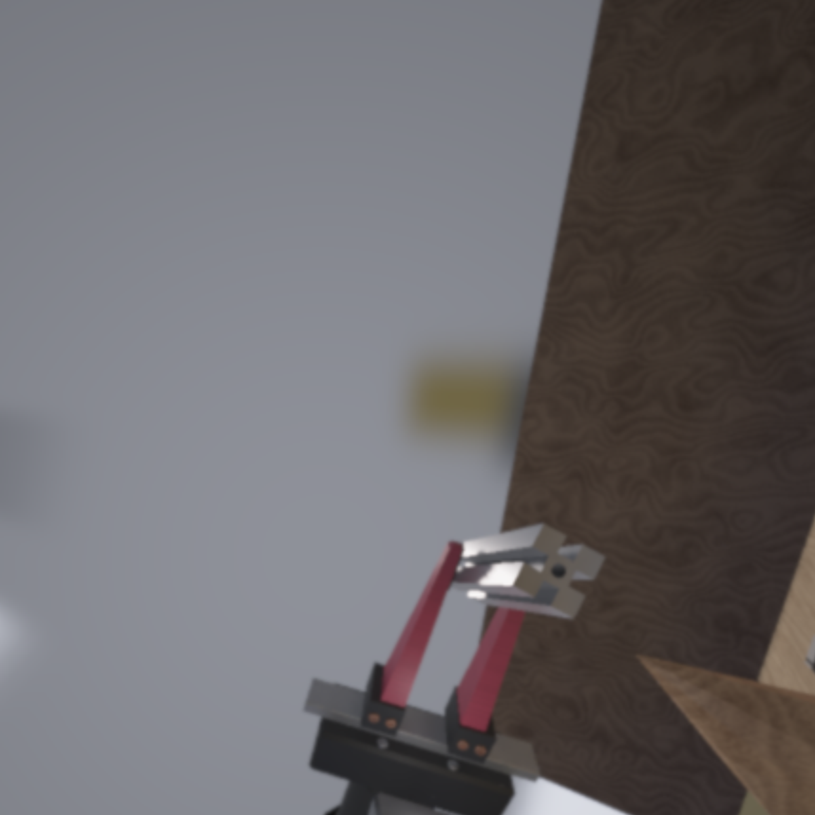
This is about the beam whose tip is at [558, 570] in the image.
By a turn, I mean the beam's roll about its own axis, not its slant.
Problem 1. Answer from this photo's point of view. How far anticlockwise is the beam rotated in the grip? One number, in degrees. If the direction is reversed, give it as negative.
-12.5
